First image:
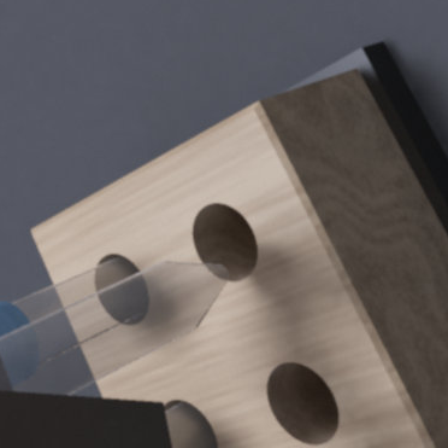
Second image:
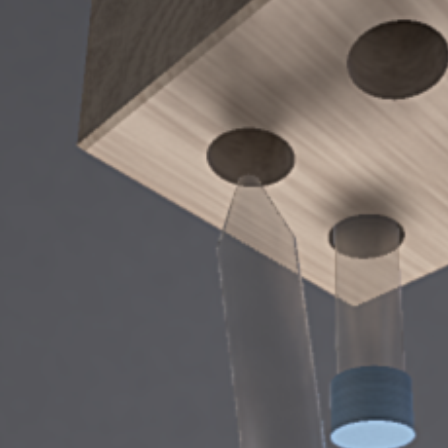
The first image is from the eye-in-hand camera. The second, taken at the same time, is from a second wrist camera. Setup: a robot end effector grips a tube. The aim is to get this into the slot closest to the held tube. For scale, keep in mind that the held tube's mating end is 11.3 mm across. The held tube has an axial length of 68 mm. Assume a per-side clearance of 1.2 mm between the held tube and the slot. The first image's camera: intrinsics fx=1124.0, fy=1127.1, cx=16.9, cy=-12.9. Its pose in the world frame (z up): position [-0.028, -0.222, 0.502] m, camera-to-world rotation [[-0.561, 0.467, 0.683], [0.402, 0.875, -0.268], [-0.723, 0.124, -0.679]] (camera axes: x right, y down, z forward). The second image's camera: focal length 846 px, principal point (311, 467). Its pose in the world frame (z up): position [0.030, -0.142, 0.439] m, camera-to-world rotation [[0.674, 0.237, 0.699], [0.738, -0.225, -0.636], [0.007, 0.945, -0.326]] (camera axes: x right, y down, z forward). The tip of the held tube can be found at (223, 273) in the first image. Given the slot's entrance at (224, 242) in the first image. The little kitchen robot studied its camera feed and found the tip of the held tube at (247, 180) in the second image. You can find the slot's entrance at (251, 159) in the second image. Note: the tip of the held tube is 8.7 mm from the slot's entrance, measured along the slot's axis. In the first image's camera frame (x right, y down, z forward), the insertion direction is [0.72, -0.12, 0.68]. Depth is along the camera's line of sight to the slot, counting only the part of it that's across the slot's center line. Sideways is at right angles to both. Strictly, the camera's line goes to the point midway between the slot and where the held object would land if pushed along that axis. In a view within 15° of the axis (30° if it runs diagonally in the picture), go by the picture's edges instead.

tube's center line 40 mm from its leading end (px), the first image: (24, 371)
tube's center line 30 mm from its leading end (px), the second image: (274, 377)
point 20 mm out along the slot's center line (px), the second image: (248, 271)
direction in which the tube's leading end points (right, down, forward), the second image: [-0.13, -0.97, 0.20]
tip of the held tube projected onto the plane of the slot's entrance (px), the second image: (249, 130)
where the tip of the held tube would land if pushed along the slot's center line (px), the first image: (254, 257)

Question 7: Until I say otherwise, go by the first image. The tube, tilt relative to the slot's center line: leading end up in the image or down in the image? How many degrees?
0°

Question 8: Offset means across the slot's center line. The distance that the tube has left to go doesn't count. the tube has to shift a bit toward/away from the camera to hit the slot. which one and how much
away, 4.4 mm

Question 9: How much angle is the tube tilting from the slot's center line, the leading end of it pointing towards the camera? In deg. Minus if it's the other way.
10

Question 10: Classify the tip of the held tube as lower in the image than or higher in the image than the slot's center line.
lower

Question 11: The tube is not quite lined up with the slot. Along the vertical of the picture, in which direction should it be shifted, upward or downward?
Upward

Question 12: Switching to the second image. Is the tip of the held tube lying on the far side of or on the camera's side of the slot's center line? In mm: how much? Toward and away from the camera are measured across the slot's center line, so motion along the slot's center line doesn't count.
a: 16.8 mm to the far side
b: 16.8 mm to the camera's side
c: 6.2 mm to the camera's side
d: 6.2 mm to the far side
c

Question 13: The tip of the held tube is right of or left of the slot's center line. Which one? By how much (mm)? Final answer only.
left, 0.4 mm
